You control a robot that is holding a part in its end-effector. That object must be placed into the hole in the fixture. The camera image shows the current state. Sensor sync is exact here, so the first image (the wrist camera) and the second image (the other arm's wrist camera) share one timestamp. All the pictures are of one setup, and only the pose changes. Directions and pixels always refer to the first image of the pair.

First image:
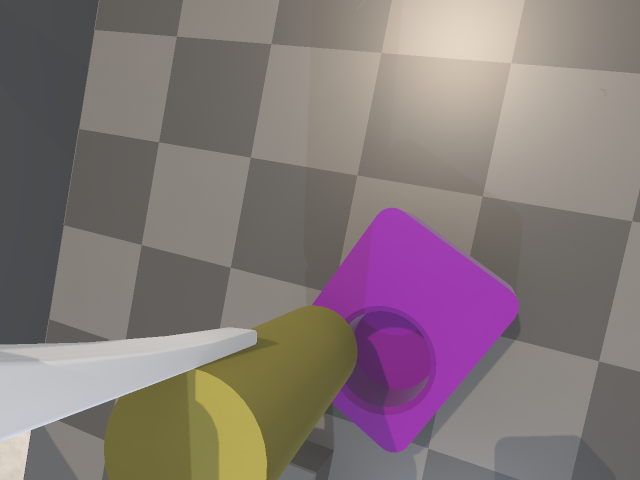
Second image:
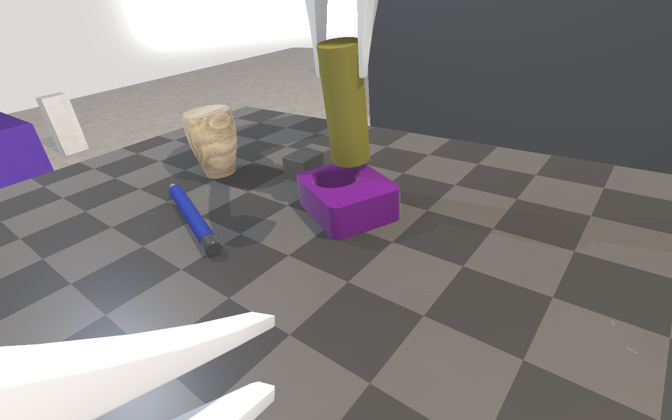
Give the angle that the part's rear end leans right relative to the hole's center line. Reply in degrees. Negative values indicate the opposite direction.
6

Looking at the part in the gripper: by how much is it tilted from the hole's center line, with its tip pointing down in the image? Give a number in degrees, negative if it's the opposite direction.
1

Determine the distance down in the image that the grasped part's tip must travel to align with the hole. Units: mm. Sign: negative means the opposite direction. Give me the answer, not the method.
4

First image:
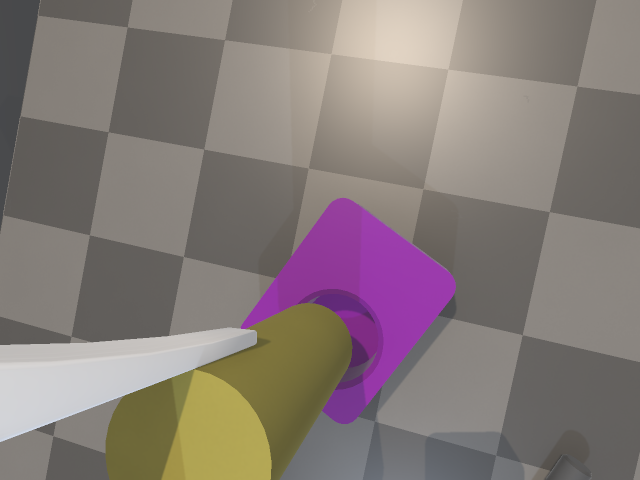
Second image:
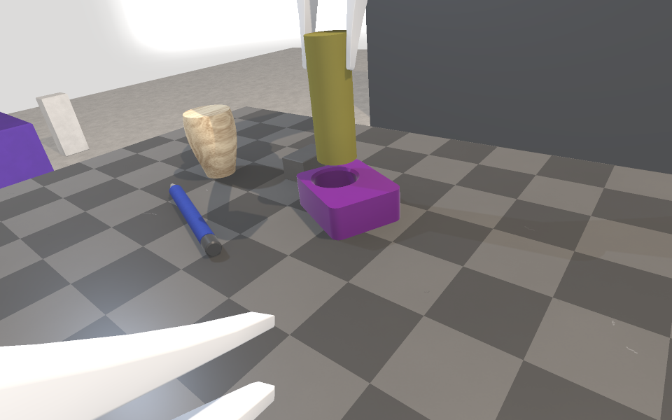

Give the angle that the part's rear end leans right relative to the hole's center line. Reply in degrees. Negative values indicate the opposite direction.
0

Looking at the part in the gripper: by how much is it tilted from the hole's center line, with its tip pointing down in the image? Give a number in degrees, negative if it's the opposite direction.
0

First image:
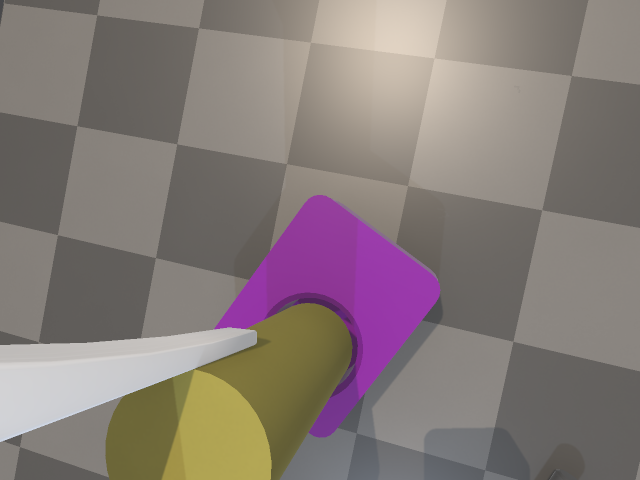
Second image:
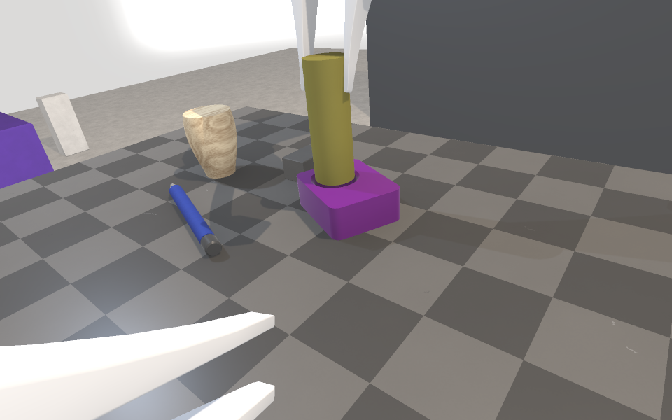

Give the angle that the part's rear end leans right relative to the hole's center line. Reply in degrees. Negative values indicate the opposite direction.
0

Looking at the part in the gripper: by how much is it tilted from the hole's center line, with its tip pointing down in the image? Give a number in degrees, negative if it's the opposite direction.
0

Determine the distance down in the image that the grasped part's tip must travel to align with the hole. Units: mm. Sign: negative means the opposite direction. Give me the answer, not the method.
0

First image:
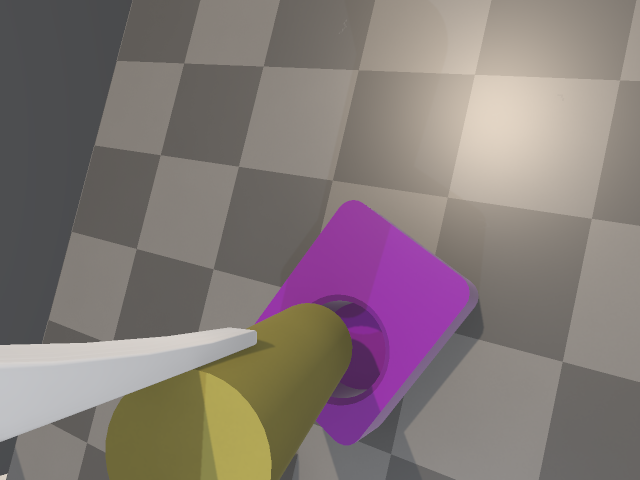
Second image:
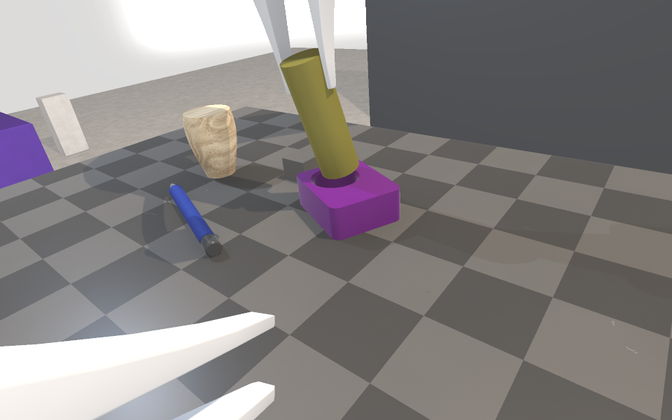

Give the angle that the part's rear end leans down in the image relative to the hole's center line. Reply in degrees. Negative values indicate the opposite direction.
10

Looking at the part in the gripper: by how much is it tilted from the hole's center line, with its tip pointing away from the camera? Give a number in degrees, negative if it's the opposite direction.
10

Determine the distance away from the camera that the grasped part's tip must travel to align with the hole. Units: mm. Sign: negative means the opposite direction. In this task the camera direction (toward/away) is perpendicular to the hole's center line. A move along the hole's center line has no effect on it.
-8

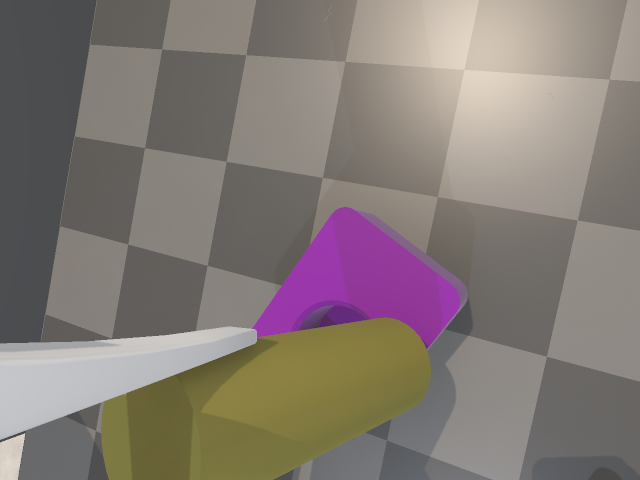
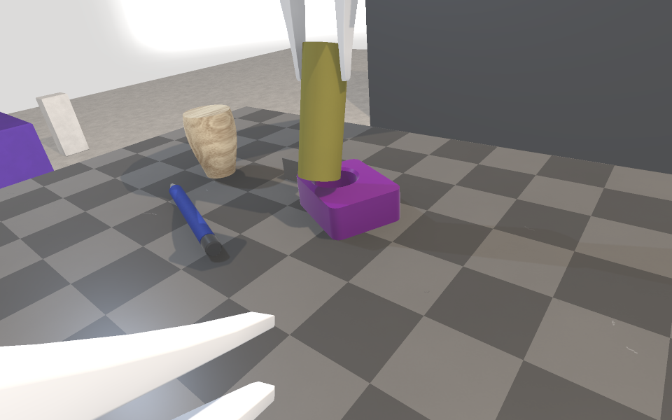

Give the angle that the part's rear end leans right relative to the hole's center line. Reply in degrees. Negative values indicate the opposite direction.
-15

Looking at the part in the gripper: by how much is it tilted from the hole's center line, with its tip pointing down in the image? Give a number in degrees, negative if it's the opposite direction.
2

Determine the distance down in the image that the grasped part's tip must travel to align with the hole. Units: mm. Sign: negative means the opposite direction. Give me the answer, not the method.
0

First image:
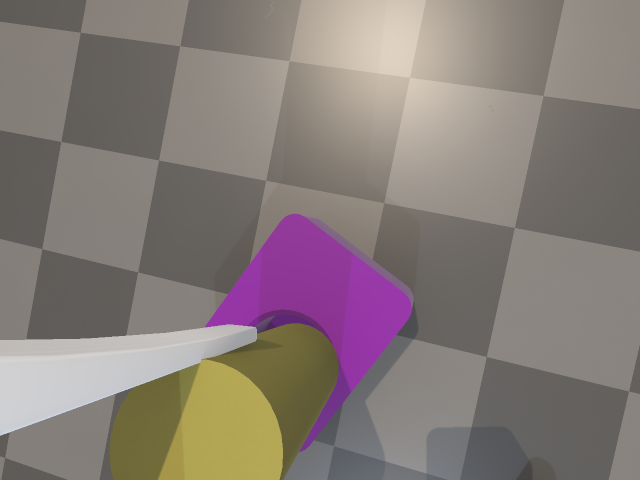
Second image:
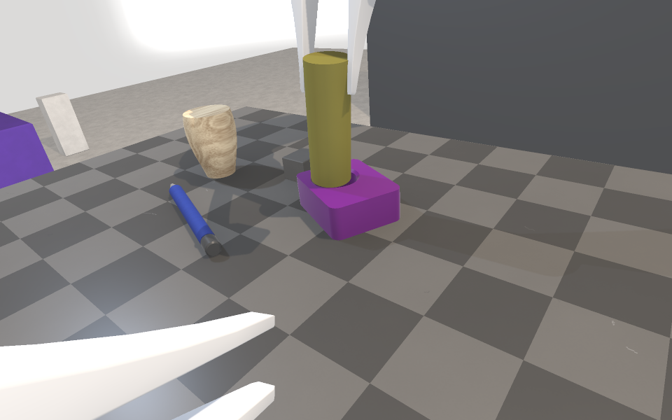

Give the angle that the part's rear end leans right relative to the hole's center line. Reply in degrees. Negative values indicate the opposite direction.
4

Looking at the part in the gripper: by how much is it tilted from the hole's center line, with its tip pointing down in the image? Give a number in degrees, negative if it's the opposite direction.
6

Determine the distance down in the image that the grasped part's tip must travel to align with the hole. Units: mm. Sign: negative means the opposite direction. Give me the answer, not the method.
-1
